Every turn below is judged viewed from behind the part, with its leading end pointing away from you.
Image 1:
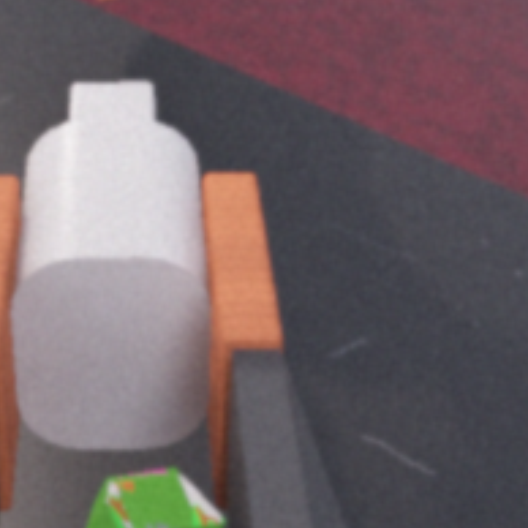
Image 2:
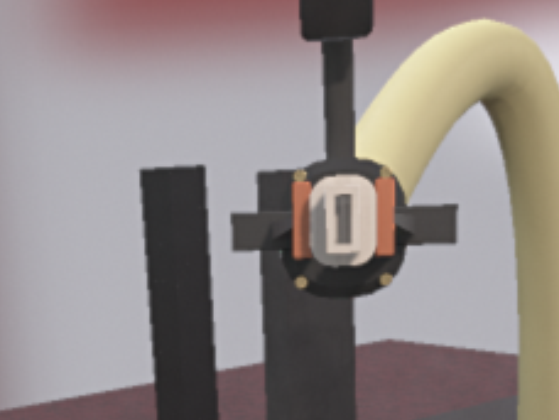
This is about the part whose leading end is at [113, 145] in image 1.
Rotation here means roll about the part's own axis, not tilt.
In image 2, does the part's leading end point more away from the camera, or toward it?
Toward
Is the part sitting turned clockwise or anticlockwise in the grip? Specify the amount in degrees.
0°
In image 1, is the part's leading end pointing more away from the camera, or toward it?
Away
